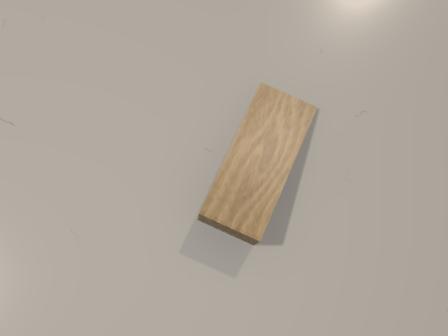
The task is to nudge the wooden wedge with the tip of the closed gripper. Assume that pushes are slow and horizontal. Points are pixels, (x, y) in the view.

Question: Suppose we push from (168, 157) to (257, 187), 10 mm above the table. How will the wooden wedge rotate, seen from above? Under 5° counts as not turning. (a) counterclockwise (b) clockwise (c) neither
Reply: a
